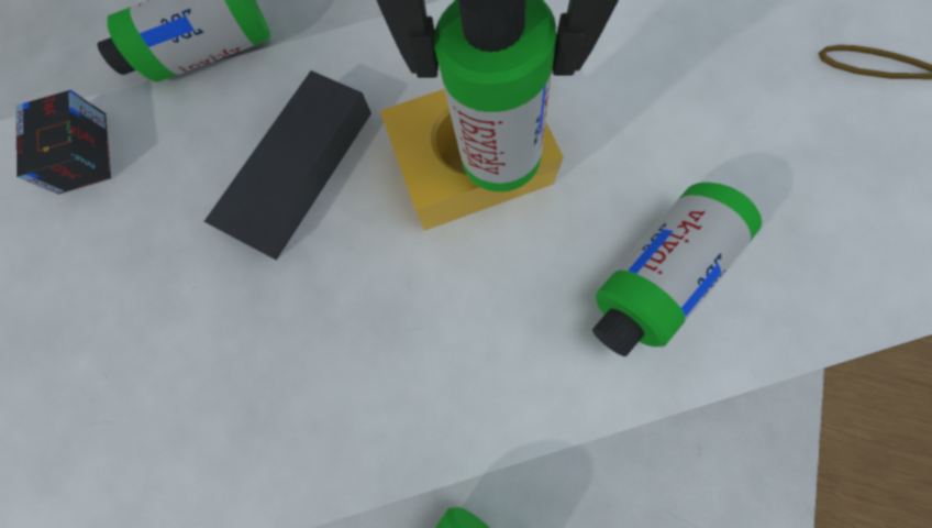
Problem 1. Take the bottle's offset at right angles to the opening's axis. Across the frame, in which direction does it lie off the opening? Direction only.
right

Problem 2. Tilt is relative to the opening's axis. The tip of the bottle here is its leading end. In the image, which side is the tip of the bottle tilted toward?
Right

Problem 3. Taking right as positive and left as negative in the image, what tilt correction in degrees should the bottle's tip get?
-4.1°

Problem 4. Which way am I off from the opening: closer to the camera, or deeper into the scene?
Closer to the camera.

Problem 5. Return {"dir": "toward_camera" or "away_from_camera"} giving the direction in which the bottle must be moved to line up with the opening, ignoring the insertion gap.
{"dir": "away_from_camera"}

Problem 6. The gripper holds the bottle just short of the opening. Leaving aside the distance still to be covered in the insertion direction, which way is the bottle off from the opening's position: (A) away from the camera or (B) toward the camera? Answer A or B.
B
